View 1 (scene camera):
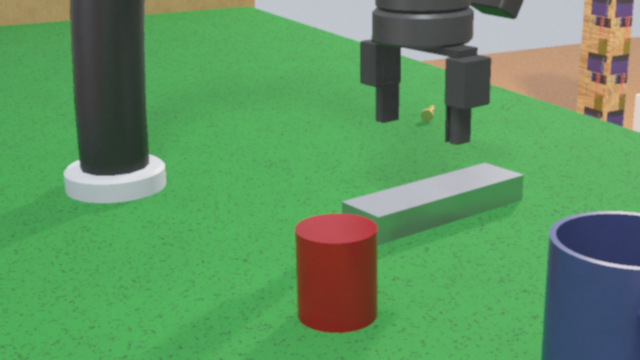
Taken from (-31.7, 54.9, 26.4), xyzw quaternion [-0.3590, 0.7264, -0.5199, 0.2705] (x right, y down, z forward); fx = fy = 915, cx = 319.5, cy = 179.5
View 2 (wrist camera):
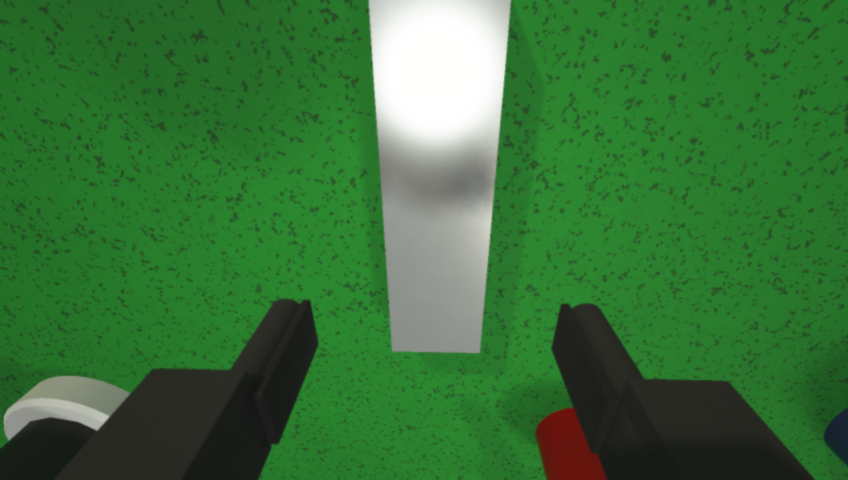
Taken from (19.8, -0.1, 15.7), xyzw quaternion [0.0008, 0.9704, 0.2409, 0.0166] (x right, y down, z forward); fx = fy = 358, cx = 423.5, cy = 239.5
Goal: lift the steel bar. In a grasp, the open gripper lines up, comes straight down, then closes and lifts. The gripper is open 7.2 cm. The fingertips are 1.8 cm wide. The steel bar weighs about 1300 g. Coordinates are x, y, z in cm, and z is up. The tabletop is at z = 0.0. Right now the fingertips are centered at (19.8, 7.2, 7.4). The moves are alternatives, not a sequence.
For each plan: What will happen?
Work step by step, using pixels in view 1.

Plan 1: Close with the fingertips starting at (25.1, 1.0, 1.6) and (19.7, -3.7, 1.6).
Open fingertips: (430, 170) and (512, 174)
Their height above the table: 1.6 cm
Way in: clear.
The fingers overlap it by 0.7 cm from their tips.
They meet a corner or a slope.
That's too steep for friction to hold.
Answer: It slips out as the fingers close.

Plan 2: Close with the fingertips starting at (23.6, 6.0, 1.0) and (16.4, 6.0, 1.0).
Open fingertips: (400, 191) and (460, 214)
Their height above the table: 1.0 cm
Way in: clear.
The fingers overlap it by 1.3 cm from their tips.
Width at the pads: 4.4 cm
Once gripped, the pads press on it head-on.
Weight: about 1300 g
Center of mass: (435, 200), 0.5 cm horizontally from the middle of where it's gripped
The pads can hold that.
Answer: It's held firmly, and lifts cleanly.
